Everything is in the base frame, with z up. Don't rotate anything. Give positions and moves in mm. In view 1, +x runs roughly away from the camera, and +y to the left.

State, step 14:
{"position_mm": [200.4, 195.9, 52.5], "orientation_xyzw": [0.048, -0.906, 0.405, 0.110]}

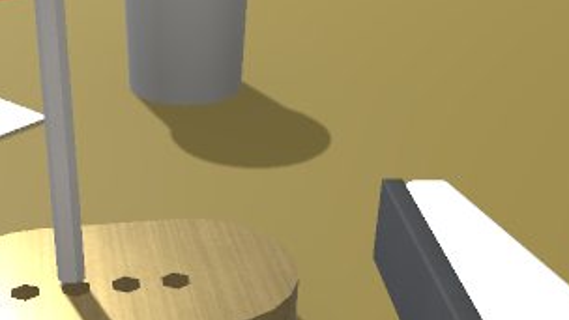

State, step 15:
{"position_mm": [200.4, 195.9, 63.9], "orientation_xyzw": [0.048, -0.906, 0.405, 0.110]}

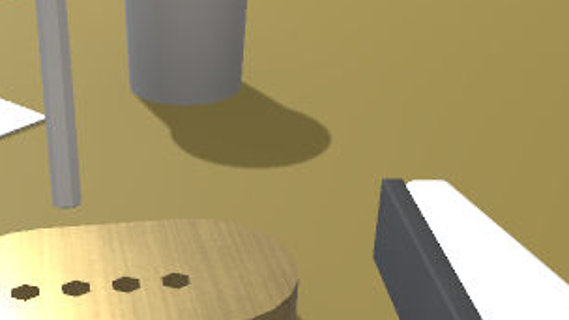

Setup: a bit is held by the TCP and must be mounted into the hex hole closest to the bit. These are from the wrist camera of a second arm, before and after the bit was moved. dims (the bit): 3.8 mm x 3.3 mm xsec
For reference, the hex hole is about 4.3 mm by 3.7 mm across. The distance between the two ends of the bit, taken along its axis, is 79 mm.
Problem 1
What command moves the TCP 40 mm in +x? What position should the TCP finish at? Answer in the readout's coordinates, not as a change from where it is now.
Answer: [240.4, 195.9, 63.9]
